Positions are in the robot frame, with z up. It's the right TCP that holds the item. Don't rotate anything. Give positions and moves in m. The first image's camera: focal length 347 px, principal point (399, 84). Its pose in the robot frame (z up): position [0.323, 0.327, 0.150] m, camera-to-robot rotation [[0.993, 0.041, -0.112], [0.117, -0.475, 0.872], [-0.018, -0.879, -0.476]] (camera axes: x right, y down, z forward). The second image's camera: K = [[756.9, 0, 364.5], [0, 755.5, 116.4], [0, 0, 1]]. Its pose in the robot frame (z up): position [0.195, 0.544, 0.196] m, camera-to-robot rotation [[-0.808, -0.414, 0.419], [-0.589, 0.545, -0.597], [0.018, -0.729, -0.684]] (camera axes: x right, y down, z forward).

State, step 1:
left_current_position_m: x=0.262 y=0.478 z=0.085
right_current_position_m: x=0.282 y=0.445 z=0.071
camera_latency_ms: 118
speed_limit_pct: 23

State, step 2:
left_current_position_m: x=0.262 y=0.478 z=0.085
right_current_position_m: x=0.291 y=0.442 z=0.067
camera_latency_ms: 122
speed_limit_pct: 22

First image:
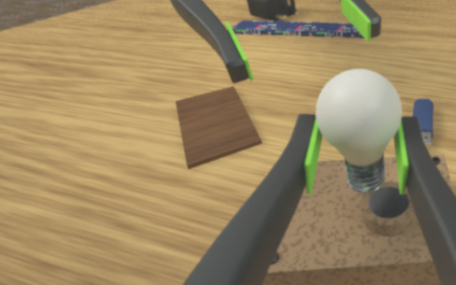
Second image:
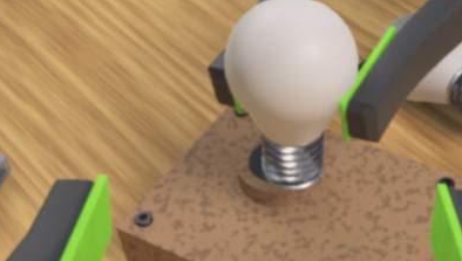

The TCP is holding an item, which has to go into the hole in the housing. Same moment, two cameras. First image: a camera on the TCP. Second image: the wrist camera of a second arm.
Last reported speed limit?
22%
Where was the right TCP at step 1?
x=0.282 y=0.445 z=0.071
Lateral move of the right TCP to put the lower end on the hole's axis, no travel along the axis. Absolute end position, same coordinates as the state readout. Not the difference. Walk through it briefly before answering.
Now at x=0.291 y=0.442 z=0.067
Move by x=0.010 y=-0.005 z=0.000
x: 0.291 + 0.010 = 0.301
y: 0.442 - 0.005 = 0.437
z: 0.067 + 0.000 = 0.067
=> x=0.301 y=0.437 z=0.067
